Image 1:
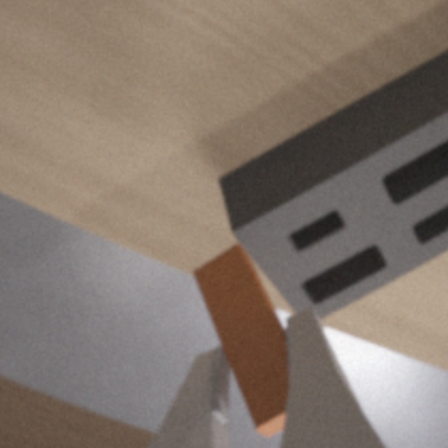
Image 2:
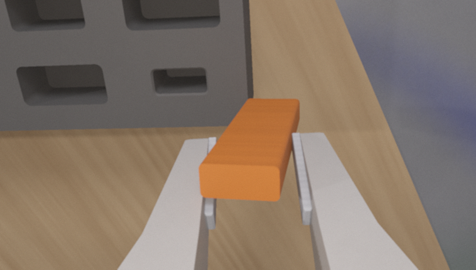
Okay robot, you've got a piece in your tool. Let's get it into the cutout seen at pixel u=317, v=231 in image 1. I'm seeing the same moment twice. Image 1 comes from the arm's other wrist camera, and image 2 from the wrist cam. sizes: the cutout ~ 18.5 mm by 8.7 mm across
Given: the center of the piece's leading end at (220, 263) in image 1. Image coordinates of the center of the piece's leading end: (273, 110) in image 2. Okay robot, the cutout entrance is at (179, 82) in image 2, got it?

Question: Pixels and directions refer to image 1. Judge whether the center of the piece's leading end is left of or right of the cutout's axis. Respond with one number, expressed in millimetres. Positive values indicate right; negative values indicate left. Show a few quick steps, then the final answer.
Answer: Leading end at (220, 263), cutout at (317, 231)
Gap along the axis ≈ 2.7 mm
Pushed straight in, it lands at (219, 258)
Its miss has a component of 101.5 px left
Scale that way ≈ 3.05 px/mm
Offset = 101.5 / 3.05 = 33.3 mm
Answer: -33.3

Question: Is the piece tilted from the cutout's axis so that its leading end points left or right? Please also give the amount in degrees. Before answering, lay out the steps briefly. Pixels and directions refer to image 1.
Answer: Leading end at (220, 263)
50 mm back along its center line: (277, 389)
If it were straight, that would be at (248, 389)
The difference has a component of 25.9 px right
At about 3.76 px/mm, that's 25.9 / 3.76 = 6.9 mm
Its rear end leans asin(6.9 / 50) = 8° that way, so its leading end points left
Answer: Left, 8°

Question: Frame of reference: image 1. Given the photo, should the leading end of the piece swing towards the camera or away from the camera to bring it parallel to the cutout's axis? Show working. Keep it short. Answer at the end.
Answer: If it were straight, the piece would be seen about 43° from end-on
It's seen about 48° from end-on
Its rear end leans 48 - 43 = 5° away from the camera, so its leading end points towards the camera
Answer: Away

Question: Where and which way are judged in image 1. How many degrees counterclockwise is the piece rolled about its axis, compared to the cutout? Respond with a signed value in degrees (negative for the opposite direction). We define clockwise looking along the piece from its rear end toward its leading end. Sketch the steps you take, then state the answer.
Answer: Across its leading end, its midline runs from (197, 278) to (243, 248)
Matched to the cutout, that would run from (197, 278) to (243, 248)
So it's rolled about 0°
Answer: 0

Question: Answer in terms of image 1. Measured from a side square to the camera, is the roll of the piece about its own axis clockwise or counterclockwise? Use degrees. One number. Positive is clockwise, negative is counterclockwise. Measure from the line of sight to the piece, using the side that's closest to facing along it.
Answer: -13
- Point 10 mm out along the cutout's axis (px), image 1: (325, 251)
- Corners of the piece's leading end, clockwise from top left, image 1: (191, 272), (237, 242), (249, 255), (203, 284)
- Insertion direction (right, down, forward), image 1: [-0.18, -0.56, 0.81]
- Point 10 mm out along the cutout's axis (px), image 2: (173, 92)
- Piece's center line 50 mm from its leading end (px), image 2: (246, 166)
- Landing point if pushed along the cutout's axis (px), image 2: (273, 107)

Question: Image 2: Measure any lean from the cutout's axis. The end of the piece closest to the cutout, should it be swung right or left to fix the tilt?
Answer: It should be swung left.

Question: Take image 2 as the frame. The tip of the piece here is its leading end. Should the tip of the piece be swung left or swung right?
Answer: It should be swung left.
